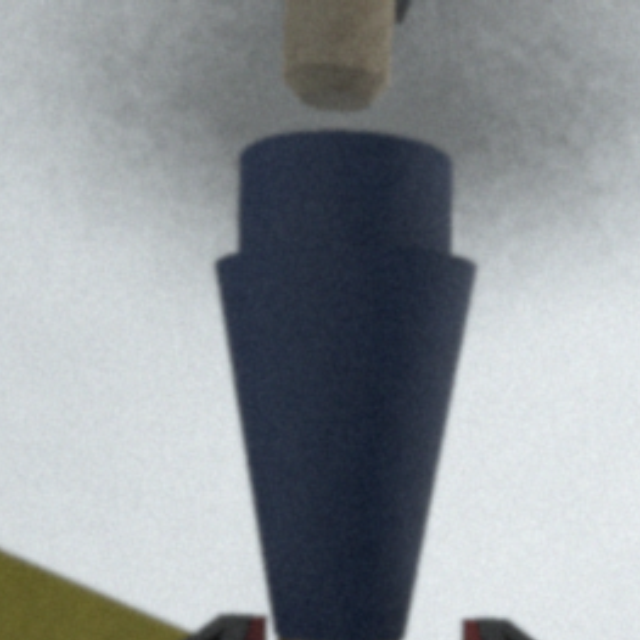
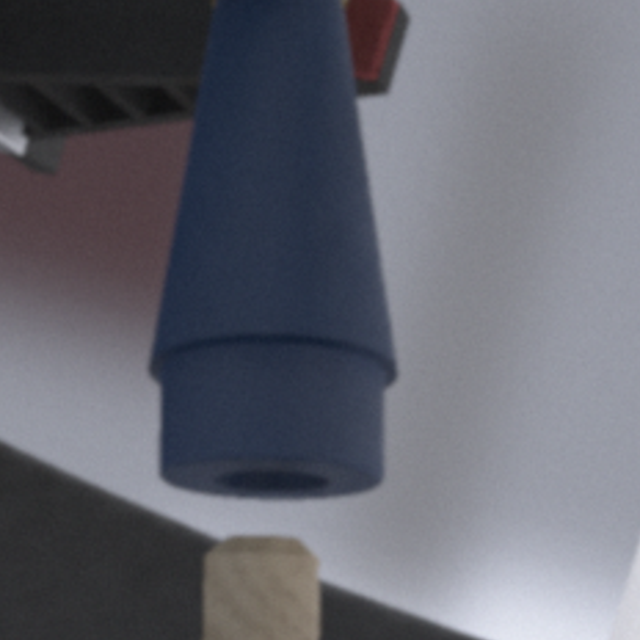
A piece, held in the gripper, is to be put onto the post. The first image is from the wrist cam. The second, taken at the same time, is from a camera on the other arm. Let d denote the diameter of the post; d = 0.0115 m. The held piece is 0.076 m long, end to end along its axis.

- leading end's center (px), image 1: x=346, y=161
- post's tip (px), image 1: x=334, y=101
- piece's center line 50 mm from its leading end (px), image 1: x=339, y=624
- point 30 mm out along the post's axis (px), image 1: x=320, y=387
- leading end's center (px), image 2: x=271, y=481
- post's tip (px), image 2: x=263, y=538
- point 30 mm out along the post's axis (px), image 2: x=269, y=246
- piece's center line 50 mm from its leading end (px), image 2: x=279, y=16
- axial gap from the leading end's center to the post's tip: 6 mm
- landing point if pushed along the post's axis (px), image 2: x=270, y=540
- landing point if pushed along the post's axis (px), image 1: x=349, y=103
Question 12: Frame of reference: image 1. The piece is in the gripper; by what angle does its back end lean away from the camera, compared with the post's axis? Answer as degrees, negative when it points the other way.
-1
